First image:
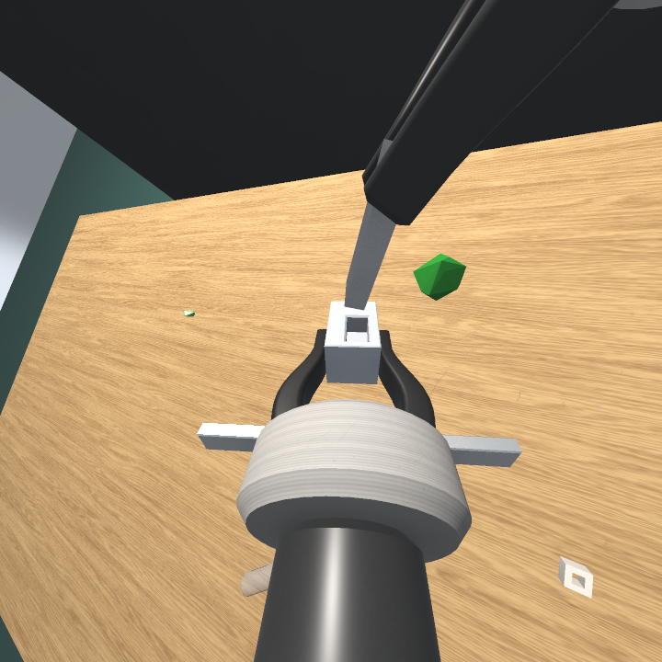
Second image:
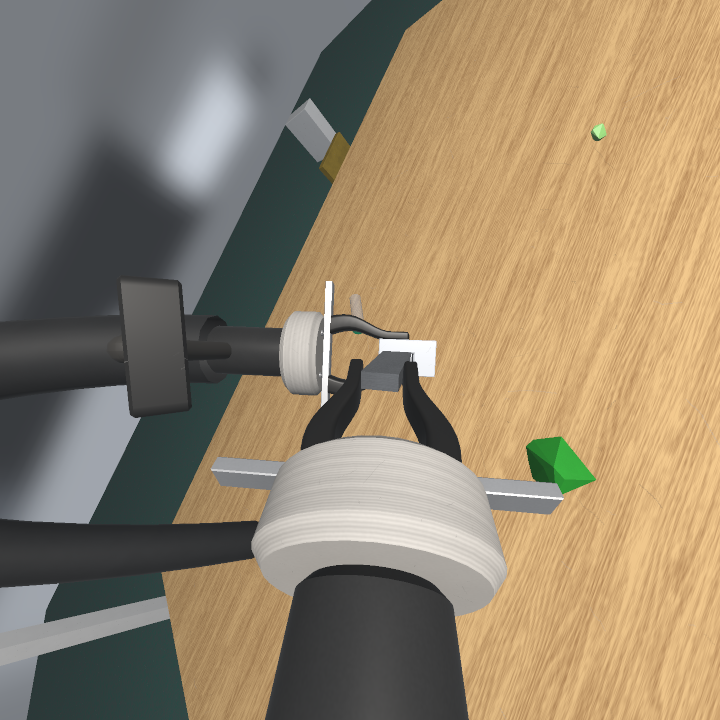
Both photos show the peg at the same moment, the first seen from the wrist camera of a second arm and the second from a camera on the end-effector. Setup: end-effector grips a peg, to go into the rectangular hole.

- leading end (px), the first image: (354, 294)
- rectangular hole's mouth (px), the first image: (357, 327)
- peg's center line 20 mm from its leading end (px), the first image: (366, 259)
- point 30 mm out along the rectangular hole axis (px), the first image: (359, 276)
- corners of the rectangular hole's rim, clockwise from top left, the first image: (347, 315), (368, 316), (369, 340), (345, 340)
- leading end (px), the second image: (396, 358)
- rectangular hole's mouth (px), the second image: (398, 360)
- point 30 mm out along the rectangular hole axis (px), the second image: (400, 360)
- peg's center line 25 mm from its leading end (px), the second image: (390, 366)
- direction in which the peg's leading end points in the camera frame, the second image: [0.28, -0.24, 0.93]
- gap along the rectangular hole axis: 0.0218 m
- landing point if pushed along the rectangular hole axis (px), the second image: (395, 358)
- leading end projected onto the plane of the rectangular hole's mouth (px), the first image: (354, 330)
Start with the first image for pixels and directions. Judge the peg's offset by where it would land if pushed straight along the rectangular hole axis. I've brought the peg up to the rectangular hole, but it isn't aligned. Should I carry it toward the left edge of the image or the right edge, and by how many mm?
The right edge, 1.8 mm
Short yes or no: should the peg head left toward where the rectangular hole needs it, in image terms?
No
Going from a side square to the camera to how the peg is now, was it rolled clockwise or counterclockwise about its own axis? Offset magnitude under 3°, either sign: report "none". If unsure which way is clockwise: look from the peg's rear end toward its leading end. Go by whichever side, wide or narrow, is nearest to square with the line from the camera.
counterclockwise
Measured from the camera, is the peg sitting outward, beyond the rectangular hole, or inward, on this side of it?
Inward
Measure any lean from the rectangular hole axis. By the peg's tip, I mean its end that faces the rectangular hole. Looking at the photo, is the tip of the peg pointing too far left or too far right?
It's pointing too far left.
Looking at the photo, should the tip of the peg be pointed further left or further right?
It should be pointed further right.
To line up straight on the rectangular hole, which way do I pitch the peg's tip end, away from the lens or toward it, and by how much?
Toward the lens, 11°
